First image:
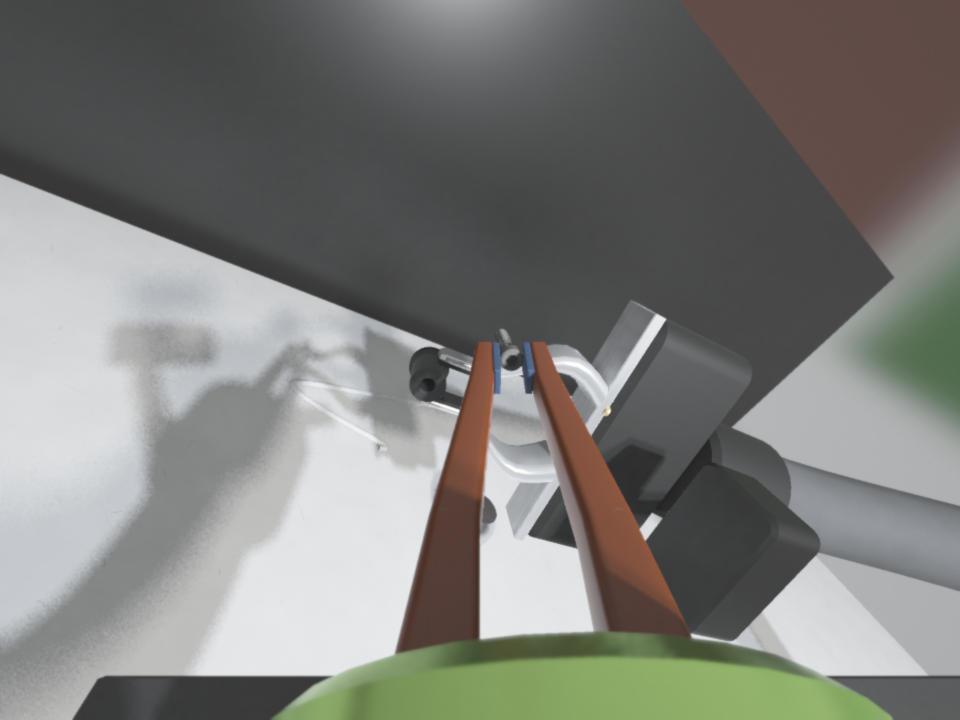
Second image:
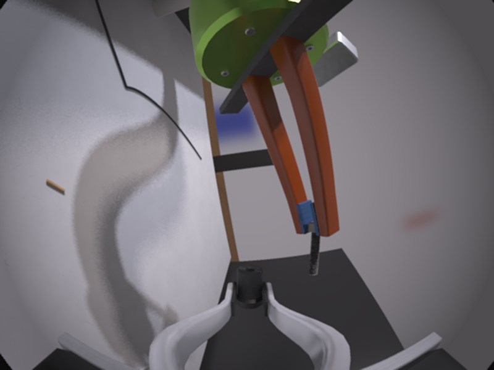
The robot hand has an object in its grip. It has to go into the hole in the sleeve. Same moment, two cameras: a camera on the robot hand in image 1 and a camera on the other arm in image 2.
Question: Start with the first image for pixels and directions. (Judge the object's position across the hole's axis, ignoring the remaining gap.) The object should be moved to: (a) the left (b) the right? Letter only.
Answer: a
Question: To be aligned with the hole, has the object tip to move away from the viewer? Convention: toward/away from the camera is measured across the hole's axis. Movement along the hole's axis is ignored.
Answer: Yes
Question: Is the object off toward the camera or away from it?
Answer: toward
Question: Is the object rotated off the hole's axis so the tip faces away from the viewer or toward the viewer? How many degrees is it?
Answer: 0.0°
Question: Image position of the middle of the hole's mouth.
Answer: (427, 385)
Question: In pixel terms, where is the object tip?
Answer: (501, 335)
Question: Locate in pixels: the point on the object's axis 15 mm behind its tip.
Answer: (506, 348)
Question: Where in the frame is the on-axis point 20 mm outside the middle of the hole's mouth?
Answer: (425, 409)
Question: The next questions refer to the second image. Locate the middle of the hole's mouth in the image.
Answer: (250, 269)
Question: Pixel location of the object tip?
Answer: (312, 273)
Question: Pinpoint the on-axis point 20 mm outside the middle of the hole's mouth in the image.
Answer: (250, 236)
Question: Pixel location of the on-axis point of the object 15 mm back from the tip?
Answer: (315, 246)
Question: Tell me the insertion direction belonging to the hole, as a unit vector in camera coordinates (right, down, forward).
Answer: [-0.01, 1.00, -0.08]
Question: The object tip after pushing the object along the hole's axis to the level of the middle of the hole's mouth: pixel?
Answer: (312, 278)
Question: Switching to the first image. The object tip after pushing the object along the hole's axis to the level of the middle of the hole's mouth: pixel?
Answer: (500, 332)
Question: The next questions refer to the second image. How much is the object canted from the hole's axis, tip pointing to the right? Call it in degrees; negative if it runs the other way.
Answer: 0.0
